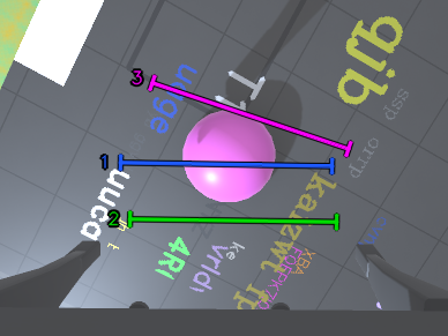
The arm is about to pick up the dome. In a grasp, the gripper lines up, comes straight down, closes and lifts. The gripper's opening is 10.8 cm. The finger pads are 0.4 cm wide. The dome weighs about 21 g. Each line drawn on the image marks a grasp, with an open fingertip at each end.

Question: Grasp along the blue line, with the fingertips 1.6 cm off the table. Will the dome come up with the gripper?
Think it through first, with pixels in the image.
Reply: Open fingertips: (120, 162) and (332, 166)
Way in: clear.
The fingers overlap it by 0.9 cm from their tips.
They meet a corner or a slope.
That's too steep for friction to hold.
Answer: No.
